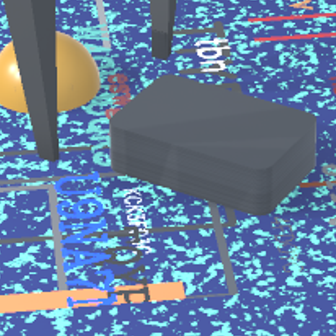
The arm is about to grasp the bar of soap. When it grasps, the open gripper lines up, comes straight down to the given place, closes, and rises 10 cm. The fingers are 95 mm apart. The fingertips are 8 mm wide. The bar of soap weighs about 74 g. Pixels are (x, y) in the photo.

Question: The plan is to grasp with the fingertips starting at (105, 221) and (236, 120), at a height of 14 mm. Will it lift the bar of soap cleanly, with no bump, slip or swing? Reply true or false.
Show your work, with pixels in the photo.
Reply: Way in: a finger hits the bar of soap at (244, 104).
Answer: false
